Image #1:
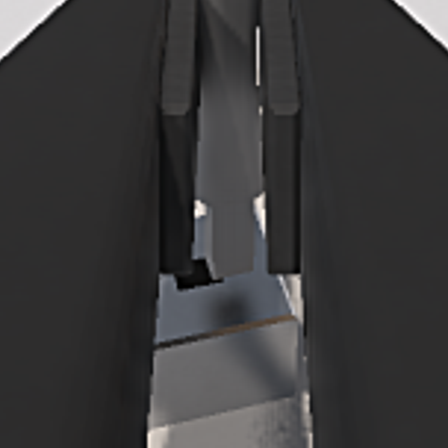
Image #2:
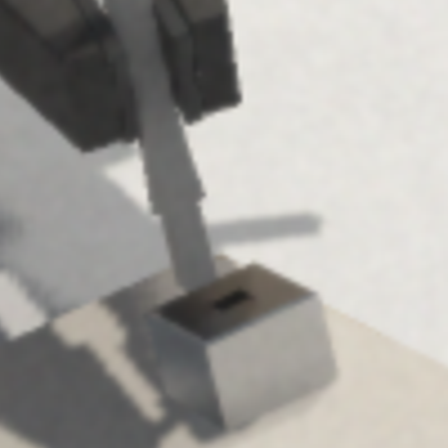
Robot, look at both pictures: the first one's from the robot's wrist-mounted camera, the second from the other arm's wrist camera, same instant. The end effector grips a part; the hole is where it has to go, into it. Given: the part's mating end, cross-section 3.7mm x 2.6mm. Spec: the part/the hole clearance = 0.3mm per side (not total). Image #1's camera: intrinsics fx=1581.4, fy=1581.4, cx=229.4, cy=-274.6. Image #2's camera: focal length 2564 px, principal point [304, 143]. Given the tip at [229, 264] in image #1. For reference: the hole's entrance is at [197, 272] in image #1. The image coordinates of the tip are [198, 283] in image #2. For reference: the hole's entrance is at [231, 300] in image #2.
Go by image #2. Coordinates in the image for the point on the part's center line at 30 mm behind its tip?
[133, 26]
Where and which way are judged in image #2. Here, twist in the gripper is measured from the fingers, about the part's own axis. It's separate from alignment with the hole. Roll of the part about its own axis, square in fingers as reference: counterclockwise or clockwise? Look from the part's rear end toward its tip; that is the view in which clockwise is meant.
Counterclockwise
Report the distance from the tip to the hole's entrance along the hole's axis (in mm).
3 mm
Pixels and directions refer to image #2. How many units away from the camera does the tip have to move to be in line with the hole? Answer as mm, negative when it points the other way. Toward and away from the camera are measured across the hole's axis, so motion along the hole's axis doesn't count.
-1
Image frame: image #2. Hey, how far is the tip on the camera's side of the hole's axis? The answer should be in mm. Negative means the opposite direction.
-1
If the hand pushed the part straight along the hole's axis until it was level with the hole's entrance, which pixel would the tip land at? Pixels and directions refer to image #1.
[229, 285]
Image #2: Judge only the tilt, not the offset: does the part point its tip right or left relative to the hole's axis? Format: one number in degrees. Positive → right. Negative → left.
0.0
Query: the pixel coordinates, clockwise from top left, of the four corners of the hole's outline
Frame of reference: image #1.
[170, 264], [216, 254], [224, 281], [178, 291]
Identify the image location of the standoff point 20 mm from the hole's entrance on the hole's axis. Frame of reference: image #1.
[195, 105]
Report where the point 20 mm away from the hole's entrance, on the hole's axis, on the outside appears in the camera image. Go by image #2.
[189, 132]
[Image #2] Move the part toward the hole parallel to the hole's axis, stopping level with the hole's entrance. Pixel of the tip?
[203, 304]
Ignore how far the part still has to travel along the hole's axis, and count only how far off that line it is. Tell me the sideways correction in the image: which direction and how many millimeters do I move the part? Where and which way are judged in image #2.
Right, 3 mm
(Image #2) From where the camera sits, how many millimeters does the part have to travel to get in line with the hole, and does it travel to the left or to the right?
3 mm, to the right
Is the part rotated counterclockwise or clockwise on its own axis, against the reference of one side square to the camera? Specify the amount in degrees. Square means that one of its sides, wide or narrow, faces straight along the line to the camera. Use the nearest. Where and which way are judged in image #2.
Unclear from this view: probably between 21.0 degrees clockwise and 40.0 degrees counterclockwise. I'd look again from closer, or from another side.
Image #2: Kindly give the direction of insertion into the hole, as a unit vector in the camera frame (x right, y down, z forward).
[0.21, 0.91, 0.37]
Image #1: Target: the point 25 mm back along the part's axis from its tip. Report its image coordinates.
[229, 45]
